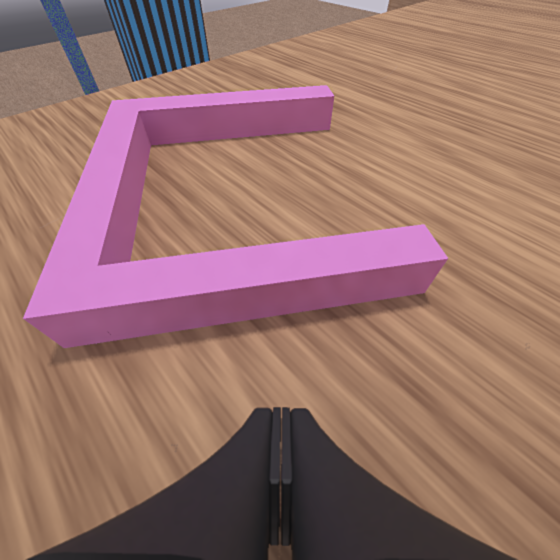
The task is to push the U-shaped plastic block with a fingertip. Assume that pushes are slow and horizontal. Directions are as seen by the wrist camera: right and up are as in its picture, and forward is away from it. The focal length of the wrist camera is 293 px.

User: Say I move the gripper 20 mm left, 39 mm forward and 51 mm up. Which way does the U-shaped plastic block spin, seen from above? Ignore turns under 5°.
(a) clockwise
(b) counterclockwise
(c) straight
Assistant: c

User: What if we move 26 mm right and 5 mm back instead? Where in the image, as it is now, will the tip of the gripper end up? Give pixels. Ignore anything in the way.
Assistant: (382, 443)

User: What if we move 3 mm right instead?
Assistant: (293, 432)

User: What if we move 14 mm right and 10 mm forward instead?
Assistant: (326, 415)

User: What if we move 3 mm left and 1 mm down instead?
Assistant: (271, 436)
